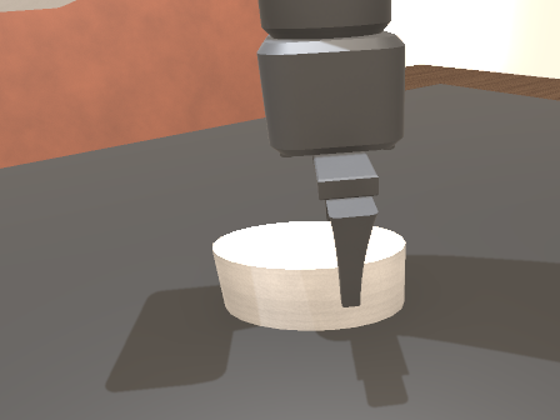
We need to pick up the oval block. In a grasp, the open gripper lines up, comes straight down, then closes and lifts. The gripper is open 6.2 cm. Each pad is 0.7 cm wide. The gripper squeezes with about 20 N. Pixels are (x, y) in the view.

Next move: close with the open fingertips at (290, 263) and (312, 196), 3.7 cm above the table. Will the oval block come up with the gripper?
No
